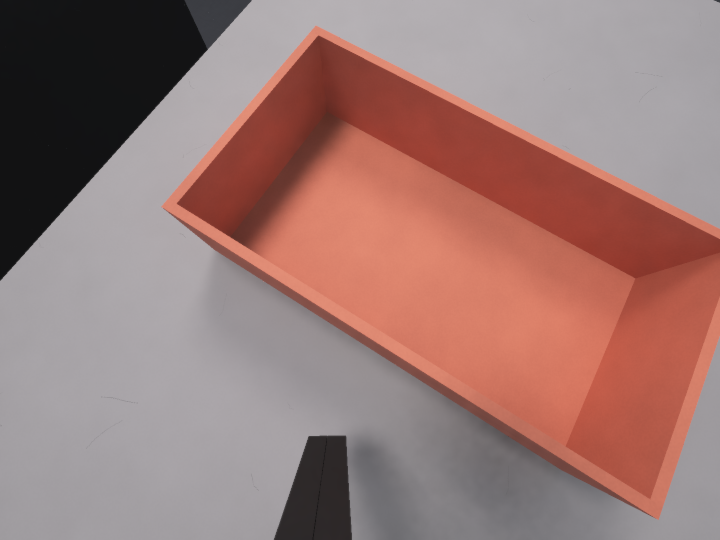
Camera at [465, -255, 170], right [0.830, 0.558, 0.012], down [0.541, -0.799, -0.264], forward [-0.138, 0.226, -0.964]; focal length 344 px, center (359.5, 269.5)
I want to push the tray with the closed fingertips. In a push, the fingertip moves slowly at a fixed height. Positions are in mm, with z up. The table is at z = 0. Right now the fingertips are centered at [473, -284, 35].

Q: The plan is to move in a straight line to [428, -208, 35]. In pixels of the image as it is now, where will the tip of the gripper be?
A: [346, 219]

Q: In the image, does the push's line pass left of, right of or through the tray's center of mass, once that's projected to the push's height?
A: Left of it

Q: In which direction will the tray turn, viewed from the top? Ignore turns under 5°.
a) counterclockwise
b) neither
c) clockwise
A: c

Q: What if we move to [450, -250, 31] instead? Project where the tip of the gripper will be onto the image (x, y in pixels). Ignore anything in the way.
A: [332, 332]

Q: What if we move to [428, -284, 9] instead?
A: [250, 373]

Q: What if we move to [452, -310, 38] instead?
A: [230, 484]

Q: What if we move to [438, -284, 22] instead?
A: [260, 387]

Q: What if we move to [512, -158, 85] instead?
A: [687, 167]
